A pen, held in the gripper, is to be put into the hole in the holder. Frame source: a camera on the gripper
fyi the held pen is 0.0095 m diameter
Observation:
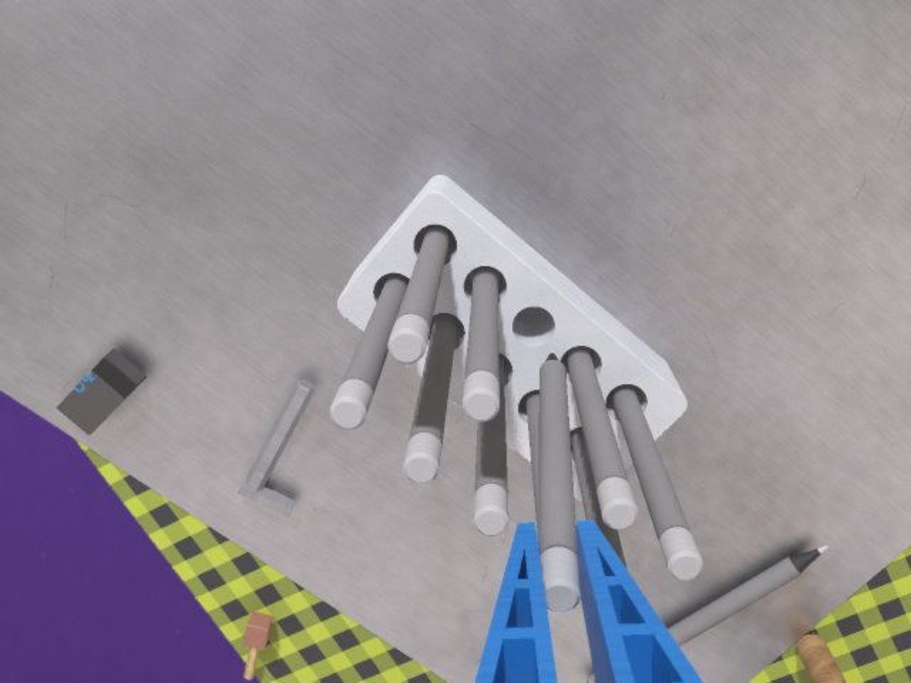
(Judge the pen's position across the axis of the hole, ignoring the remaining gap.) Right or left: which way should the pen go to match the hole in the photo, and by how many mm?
Left, 5 mm
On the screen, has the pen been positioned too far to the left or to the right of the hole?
It has been positioned too far to the right.
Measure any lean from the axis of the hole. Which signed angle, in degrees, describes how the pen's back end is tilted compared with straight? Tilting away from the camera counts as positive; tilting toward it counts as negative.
+3°
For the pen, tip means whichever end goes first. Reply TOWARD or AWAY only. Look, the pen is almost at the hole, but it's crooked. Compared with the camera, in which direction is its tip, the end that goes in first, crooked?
TOWARD
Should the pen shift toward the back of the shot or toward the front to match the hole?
Toward the front
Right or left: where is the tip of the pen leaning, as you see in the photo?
right
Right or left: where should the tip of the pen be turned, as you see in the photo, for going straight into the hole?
left
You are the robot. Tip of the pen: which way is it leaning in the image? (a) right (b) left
a
